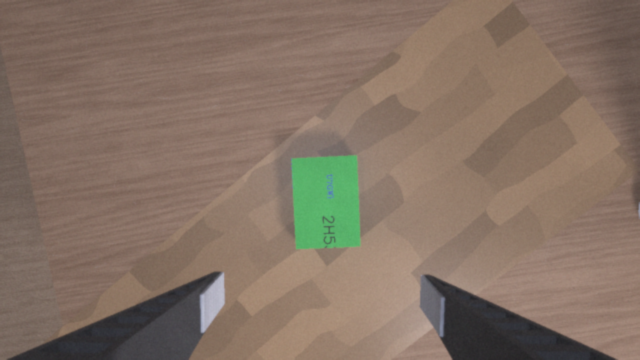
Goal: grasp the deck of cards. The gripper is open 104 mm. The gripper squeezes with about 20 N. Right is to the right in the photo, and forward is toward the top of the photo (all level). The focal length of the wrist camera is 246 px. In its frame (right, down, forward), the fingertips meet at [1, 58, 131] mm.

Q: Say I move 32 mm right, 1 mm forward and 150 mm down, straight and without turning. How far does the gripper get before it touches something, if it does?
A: About 139 mm

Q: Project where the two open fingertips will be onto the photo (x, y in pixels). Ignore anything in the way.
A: [305, 221] and [396, 222]
